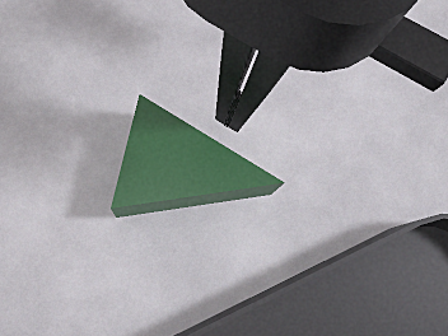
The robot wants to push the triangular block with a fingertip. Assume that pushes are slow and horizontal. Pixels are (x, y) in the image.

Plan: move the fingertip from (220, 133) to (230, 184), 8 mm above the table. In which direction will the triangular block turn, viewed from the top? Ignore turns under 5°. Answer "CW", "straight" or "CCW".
CW
